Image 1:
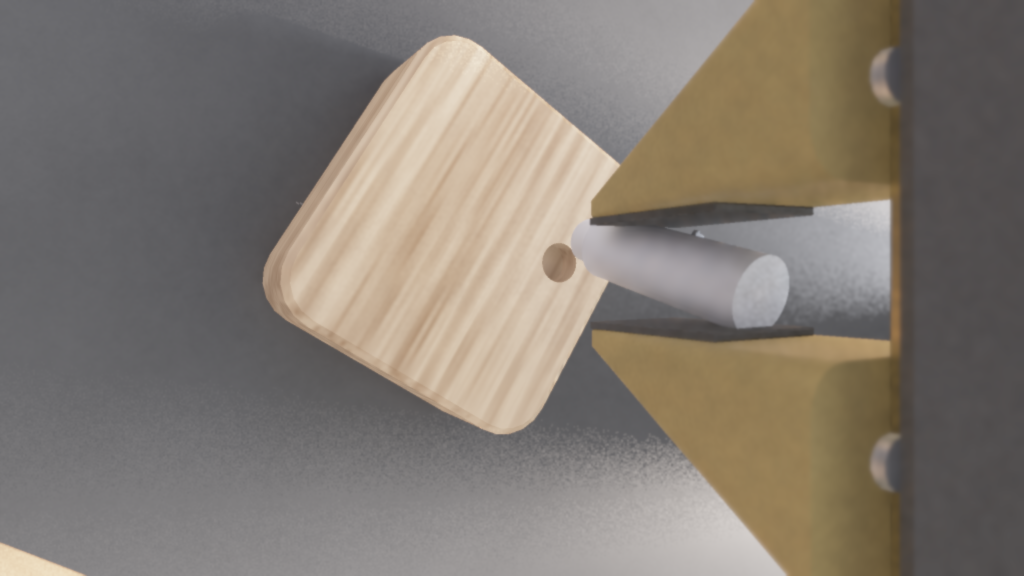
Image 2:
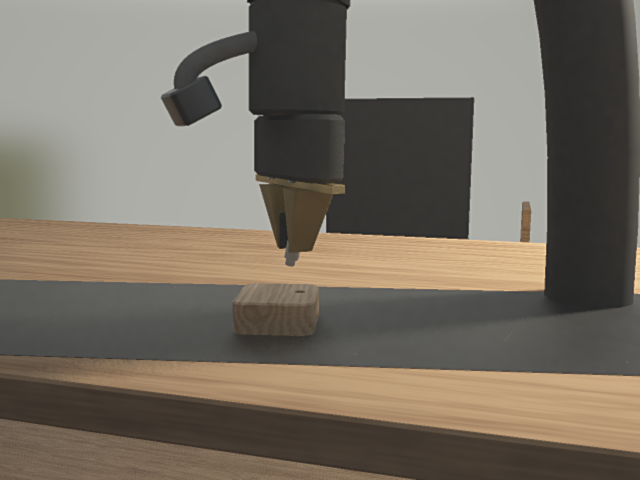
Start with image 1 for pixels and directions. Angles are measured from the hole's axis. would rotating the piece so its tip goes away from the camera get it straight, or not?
yes
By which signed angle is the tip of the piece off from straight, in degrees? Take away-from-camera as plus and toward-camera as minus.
-6°
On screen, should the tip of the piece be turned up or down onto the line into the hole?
down
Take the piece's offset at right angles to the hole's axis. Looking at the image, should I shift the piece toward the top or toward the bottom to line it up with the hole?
Shift it toward the bottom of the image.
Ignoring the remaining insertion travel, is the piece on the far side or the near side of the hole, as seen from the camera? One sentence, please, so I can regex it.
It is on the near side.
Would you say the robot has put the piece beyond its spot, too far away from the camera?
No
